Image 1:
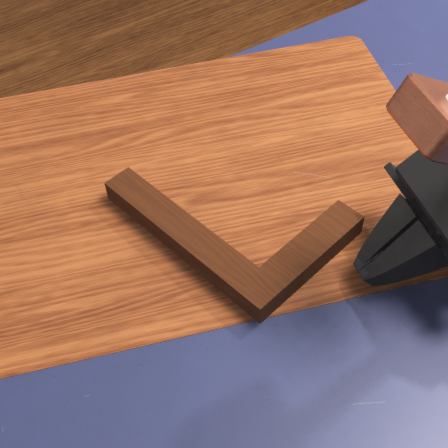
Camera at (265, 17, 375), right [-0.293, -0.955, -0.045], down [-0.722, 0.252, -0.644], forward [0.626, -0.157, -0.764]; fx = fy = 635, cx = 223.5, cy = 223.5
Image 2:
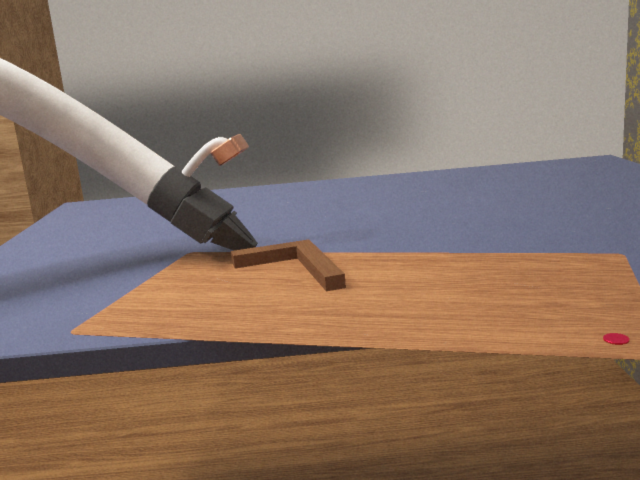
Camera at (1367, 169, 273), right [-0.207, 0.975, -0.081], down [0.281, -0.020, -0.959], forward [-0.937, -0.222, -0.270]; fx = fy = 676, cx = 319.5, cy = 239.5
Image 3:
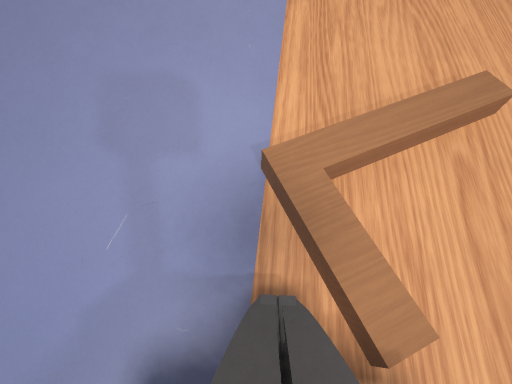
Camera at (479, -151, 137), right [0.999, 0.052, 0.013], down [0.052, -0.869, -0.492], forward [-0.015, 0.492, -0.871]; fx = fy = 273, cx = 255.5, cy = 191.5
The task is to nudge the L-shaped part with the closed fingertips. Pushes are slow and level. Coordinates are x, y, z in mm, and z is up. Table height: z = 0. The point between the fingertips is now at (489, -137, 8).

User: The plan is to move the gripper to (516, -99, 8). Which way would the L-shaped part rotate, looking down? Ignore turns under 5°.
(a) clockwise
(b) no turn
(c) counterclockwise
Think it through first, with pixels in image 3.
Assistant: The push goes from (276, 309) to (330, 232).
In image 3, it goes mostly up.
The center of mass is at (378, 165).
The push's line passes through the center of mass.
Pushing up, through the center of mass, slides it with almost no turn.
Answer: b
